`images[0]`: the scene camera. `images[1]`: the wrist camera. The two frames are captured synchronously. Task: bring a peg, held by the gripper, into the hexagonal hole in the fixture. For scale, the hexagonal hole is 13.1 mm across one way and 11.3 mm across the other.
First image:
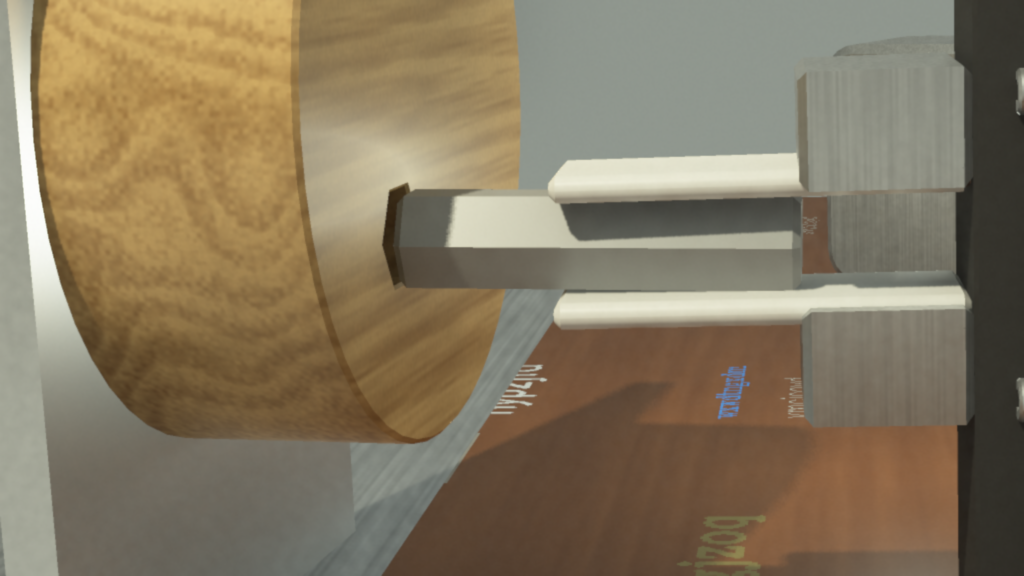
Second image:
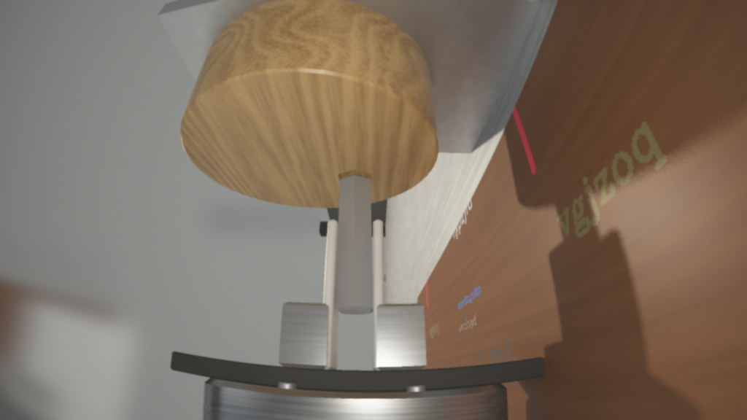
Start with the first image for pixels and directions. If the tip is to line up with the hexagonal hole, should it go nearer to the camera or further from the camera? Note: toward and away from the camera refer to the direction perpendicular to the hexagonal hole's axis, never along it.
Further
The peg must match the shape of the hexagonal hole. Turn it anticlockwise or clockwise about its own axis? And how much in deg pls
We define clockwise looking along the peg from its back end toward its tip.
0.0°
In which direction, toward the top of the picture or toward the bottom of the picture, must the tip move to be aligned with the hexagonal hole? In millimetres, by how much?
Up, 0.3 mm
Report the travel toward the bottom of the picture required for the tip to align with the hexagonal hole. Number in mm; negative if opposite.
-0.3
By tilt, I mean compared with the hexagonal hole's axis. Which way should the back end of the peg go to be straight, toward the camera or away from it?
Toward the camera, by 6.6°.
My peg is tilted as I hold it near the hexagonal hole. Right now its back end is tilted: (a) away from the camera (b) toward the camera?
a
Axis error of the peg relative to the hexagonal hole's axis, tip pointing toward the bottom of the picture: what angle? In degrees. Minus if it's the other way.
-0.4
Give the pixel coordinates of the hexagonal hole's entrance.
[401, 235]
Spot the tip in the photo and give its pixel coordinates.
[403, 238]
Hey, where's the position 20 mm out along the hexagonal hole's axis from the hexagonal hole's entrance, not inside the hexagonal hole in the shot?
[562, 235]
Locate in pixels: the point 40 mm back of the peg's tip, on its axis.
[739, 239]
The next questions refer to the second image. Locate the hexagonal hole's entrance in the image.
[355, 178]
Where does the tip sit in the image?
[355, 182]
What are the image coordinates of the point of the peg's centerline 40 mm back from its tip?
[355, 290]
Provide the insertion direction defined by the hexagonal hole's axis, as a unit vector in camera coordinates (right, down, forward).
[0.00, -0.94, 0.35]
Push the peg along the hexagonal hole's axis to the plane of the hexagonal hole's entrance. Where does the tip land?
[355, 180]
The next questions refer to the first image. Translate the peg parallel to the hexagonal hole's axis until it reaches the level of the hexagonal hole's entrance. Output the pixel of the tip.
[397, 238]
